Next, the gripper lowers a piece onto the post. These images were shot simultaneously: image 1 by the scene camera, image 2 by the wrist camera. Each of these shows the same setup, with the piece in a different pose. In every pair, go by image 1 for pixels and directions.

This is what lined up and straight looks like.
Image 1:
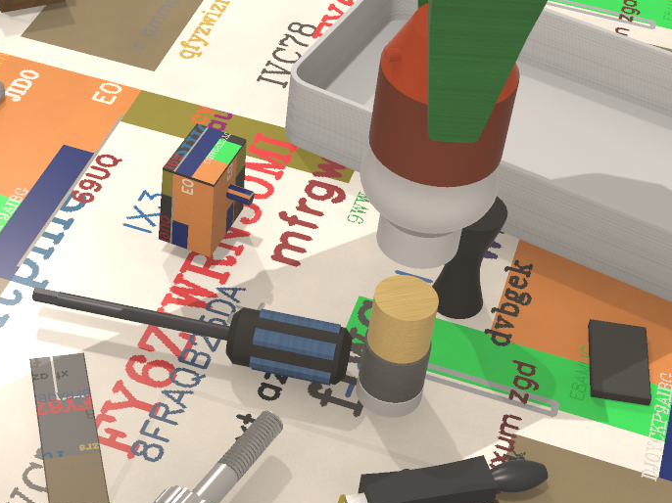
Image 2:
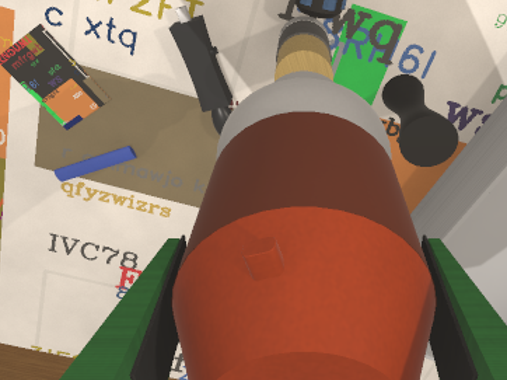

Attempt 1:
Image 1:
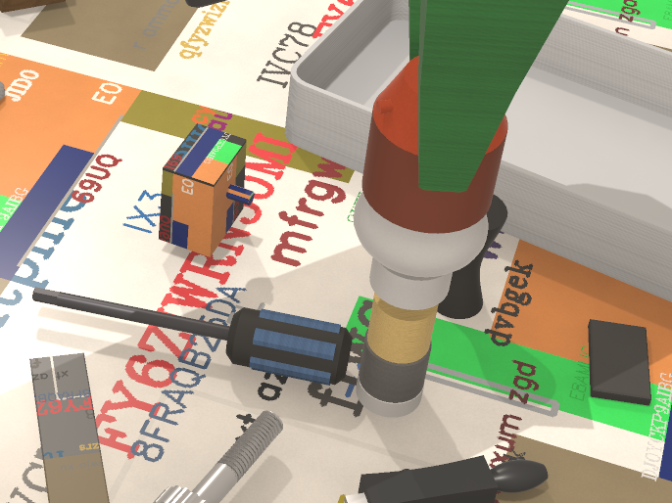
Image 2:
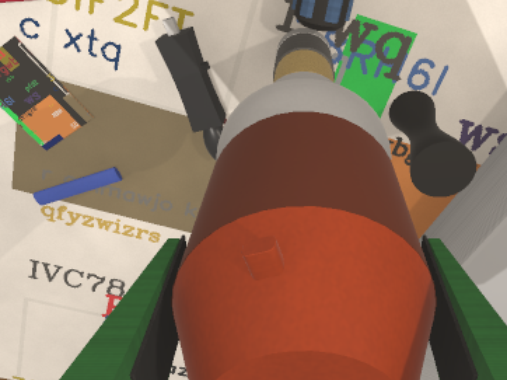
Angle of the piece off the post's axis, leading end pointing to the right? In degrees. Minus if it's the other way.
0
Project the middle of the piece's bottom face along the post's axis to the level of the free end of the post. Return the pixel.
(406, 297)
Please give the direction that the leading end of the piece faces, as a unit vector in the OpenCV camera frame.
[-0.05, 0.75, 0.66]
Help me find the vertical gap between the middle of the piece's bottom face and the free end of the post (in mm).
7.8 mm

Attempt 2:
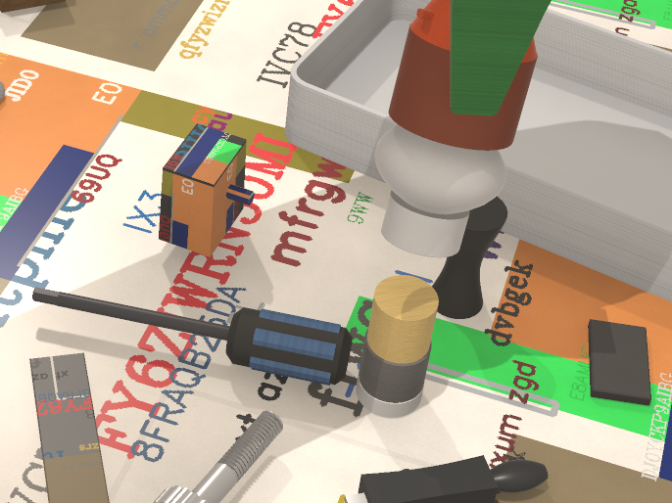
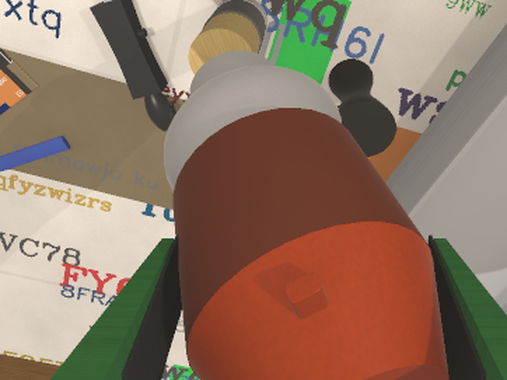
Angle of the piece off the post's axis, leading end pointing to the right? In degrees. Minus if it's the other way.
-4
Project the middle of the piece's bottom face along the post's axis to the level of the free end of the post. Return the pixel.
(412, 281)
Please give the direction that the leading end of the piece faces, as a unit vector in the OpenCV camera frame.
[-0.19, 0.90, 0.38]
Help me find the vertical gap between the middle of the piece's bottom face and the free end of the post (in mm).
20.7 mm

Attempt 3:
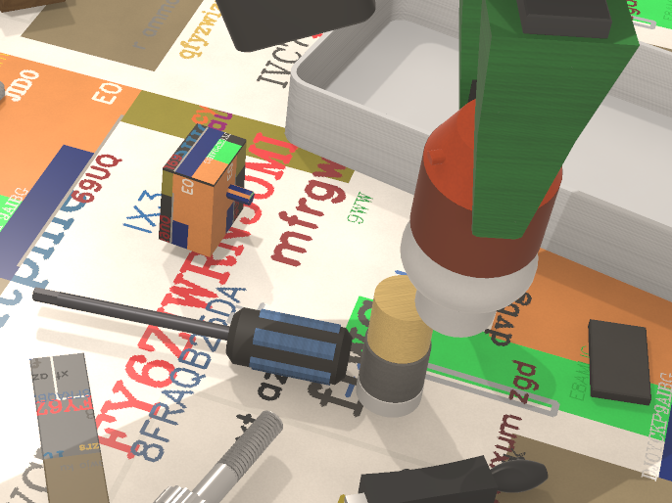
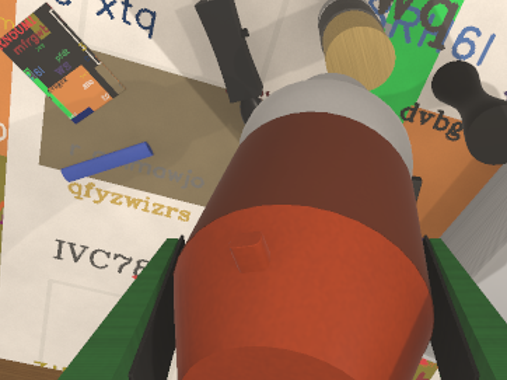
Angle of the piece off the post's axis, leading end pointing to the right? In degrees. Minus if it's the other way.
-1
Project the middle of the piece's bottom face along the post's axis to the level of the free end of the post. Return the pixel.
(452, 319)
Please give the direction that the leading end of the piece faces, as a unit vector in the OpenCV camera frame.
[-0.04, 0.65, 0.76]
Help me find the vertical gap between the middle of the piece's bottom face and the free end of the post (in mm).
7.2 mm

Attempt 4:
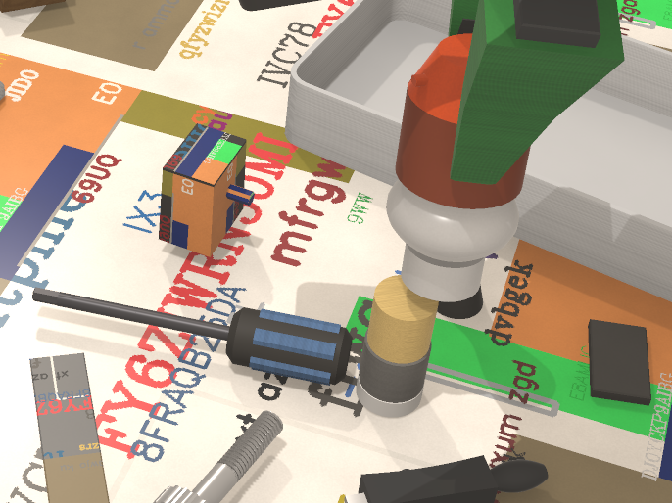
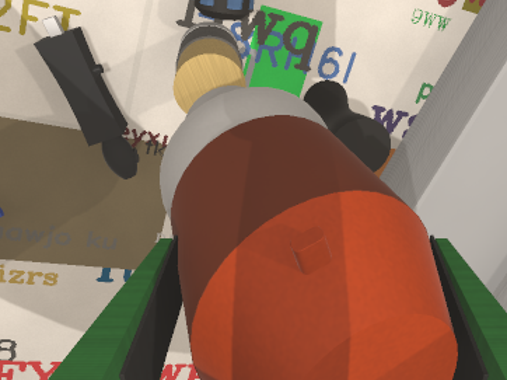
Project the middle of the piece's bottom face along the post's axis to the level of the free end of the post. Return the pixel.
(437, 290)
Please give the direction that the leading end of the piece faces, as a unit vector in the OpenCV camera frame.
[-0.07, 0.84, 0.53]
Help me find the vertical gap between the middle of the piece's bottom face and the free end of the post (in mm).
5.6 mm

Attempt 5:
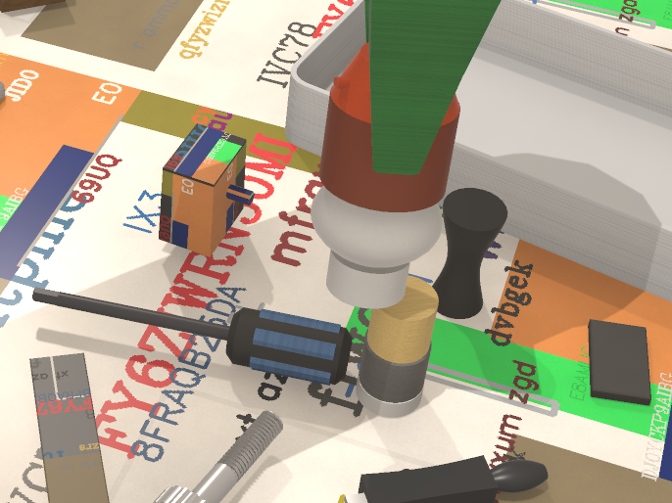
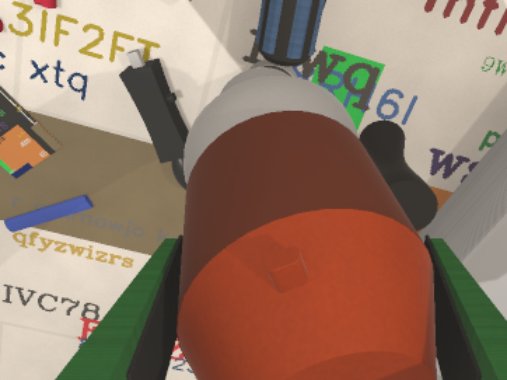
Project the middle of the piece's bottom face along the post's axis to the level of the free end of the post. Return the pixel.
(364, 293)
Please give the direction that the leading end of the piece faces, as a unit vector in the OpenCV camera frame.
[-0.09, 0.87, 0.49]
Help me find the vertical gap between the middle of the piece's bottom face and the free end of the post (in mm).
3.0 mm
